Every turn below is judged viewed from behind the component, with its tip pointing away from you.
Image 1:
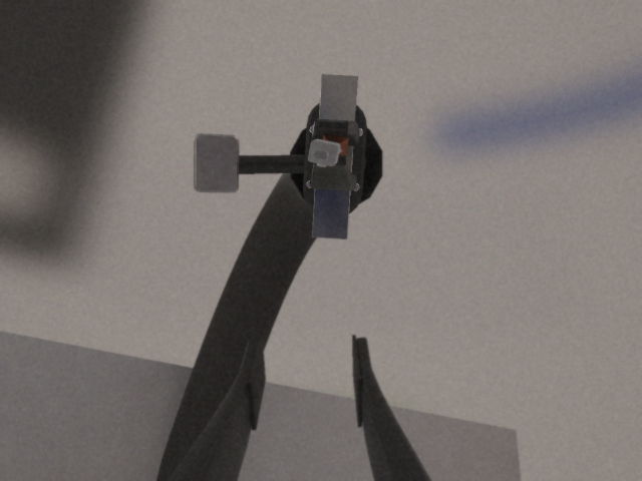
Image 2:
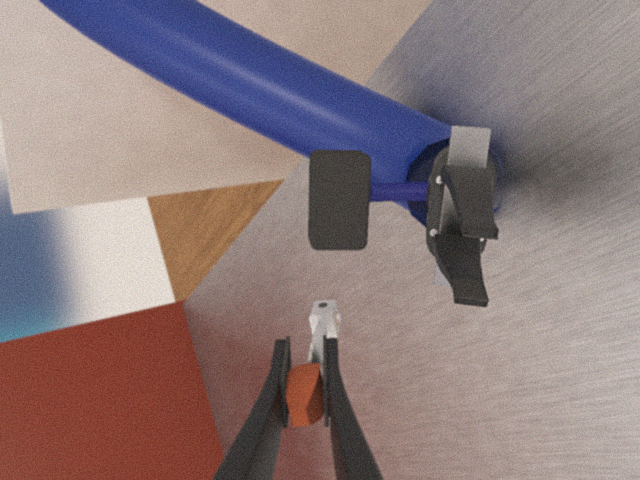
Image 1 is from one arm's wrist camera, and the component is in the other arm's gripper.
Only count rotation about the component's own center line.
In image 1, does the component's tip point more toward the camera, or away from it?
Toward
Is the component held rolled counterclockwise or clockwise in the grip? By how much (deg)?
9° counterclockwise
